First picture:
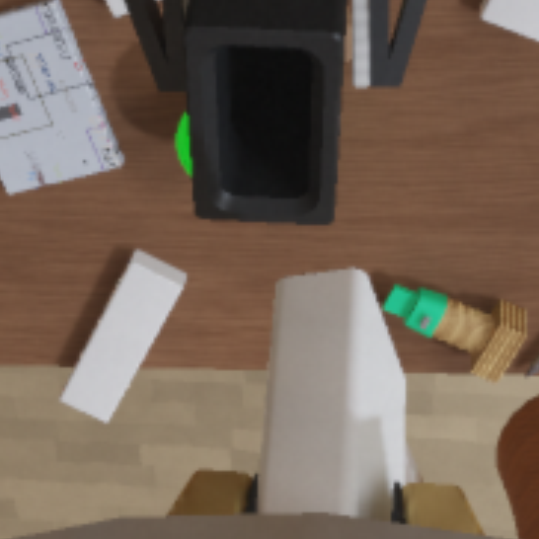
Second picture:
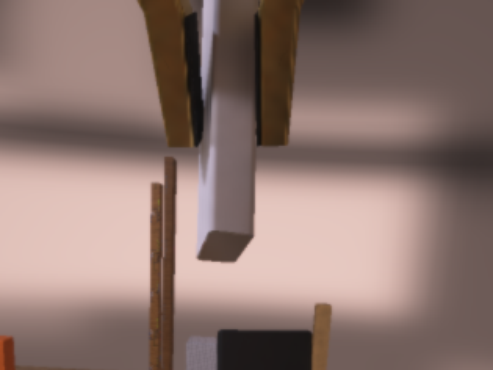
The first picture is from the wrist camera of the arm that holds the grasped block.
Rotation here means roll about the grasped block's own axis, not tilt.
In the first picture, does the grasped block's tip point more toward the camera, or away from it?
Away
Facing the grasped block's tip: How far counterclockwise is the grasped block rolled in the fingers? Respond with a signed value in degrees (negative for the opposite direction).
-16
